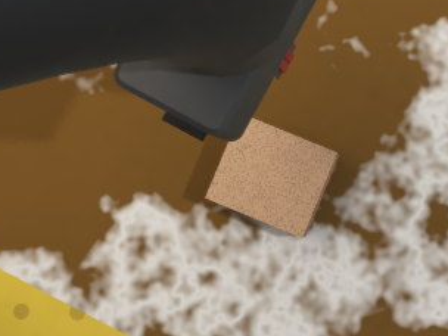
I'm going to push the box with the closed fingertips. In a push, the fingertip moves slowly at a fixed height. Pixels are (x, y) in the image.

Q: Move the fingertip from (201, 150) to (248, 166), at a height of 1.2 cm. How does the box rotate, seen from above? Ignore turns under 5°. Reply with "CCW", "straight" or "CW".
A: straight
